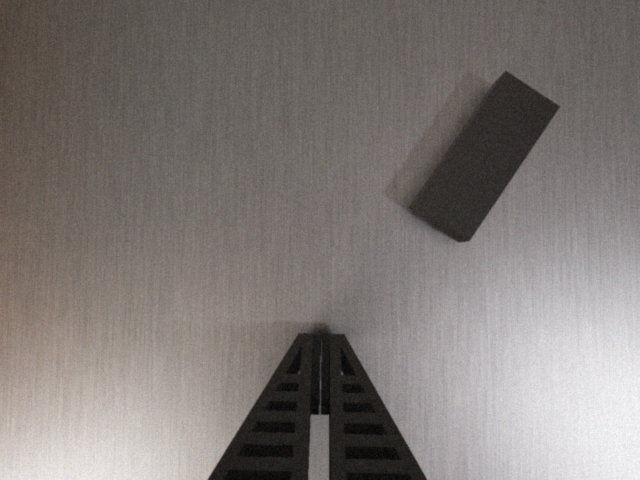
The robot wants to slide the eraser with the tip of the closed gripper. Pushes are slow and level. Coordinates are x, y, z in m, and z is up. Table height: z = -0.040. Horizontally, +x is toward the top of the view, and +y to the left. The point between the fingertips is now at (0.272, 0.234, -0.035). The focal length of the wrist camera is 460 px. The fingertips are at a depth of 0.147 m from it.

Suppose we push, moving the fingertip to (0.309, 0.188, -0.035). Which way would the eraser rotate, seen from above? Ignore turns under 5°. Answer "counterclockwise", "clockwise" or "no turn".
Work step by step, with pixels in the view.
The push goes from (321, 341) to (462, 225).
In the view, it goes mostly right.
The center of mass is at (481, 158).
The push's line passes below the center of mass.
Pushing right, below the center of mass, turns it counterclockwise.
Answer: counterclockwise
